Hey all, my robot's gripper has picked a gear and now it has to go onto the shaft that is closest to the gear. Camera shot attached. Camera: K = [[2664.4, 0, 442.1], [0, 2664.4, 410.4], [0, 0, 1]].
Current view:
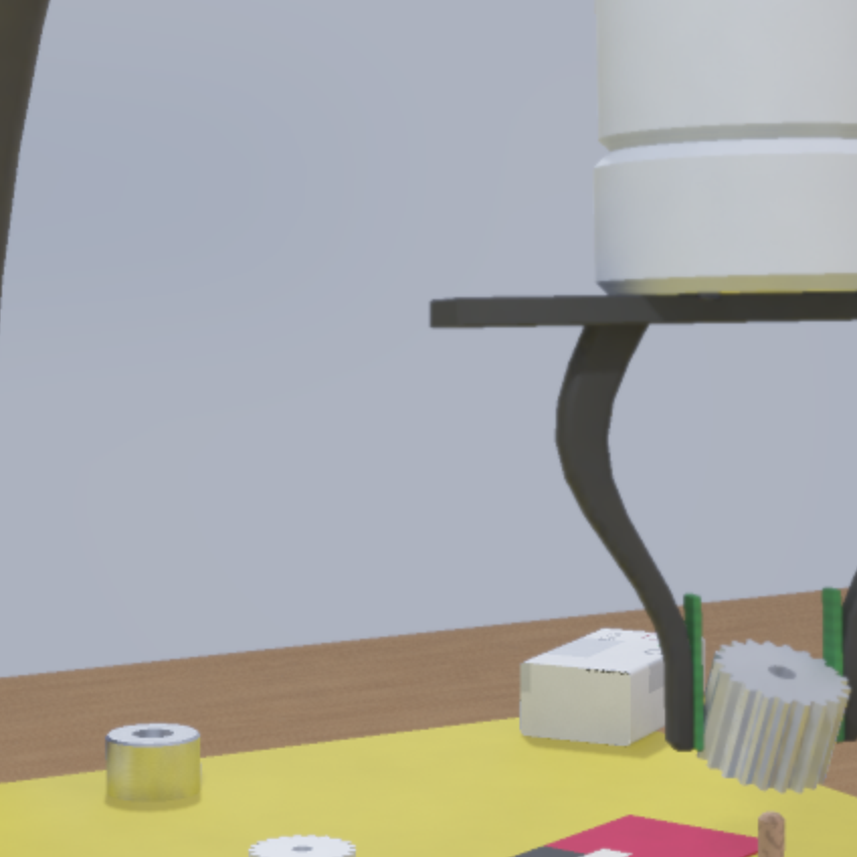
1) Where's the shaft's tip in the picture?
(771, 813)
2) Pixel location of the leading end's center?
(758, 758)
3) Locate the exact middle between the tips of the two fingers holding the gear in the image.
(765, 745)
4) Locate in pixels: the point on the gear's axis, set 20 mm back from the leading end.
(781, 673)
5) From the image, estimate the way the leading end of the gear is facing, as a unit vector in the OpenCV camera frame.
[-0.20, 0.92, 0.34]
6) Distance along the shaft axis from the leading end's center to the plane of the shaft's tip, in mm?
13.5 mm
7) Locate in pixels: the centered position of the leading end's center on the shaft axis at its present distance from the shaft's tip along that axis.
(772, 751)
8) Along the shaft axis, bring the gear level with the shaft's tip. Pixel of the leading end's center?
(758, 822)
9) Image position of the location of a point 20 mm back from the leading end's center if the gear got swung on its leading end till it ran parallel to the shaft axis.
(759, 664)
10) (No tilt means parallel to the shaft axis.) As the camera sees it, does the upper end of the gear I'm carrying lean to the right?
Yes
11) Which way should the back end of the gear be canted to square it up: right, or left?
It should be canted left.
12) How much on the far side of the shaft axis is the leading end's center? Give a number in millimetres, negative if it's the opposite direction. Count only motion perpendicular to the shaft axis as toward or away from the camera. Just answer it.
-7.2
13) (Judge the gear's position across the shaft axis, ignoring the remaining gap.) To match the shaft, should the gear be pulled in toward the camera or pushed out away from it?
Pushed out
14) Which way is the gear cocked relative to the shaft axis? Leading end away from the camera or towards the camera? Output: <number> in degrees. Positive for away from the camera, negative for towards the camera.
13
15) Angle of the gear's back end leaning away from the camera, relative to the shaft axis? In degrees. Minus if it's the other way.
-13
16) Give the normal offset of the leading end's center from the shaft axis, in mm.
7.8 mm
